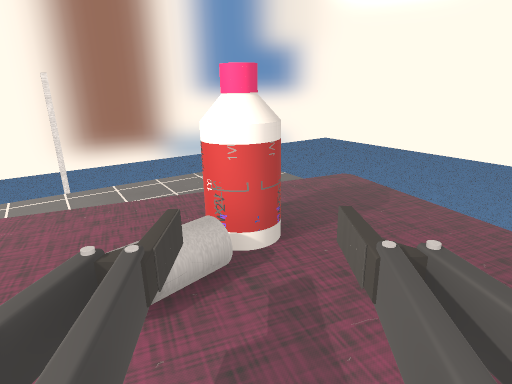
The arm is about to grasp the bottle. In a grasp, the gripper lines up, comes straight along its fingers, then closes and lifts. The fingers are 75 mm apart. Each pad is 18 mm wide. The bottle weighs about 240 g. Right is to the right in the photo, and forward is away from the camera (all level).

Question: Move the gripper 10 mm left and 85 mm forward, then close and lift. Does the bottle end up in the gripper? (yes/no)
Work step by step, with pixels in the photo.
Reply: Open fingertips: (193, 180) and (296, 178)
Their height above the table: 56 mm
Way in: clear.
The fingers overlap it by 3 mm from their tips.
They only catch its edge, so the first finger pushes it aside.
Answer: no
